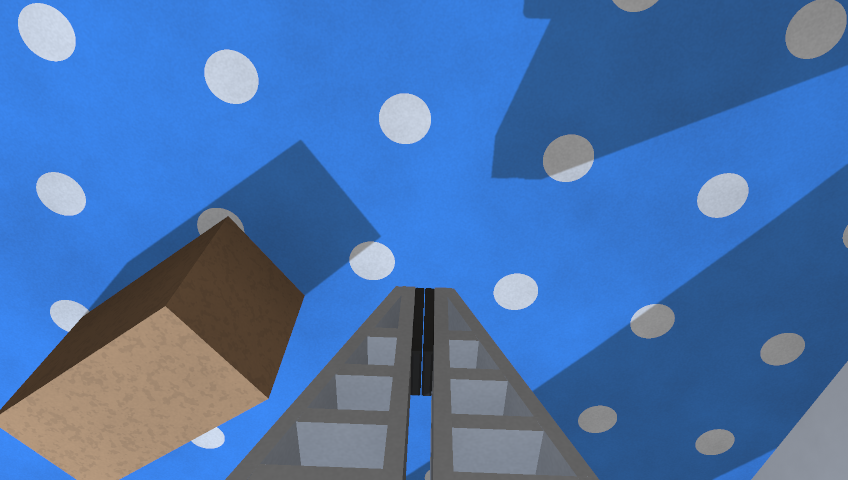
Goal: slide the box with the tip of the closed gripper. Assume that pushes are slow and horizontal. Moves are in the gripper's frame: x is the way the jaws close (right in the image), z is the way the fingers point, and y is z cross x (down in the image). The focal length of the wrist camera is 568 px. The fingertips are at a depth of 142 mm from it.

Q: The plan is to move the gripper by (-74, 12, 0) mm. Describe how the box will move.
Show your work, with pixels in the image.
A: The push goes from (424, 307) to (141, 335).
In the image, it goes mostly left.
The center of mass is at (162, 352). Projected to the push's height, it's at (133, 398).
The push's line passes above the center of mass.
Pushing left, above the center of mass, turns it counterclockwise.
Answer: It slides, and turns counterclockwise by about 20° (seen from above).

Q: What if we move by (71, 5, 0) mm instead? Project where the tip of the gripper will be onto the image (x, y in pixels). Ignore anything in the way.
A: (703, 333)

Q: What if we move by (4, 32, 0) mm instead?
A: (436, 401)

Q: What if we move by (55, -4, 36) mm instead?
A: (608, 232)

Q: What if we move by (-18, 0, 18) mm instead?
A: (362, 265)

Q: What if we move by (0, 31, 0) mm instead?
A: (420, 397)

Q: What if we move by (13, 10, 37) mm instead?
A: (468, 263)

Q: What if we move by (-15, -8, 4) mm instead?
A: (365, 269)
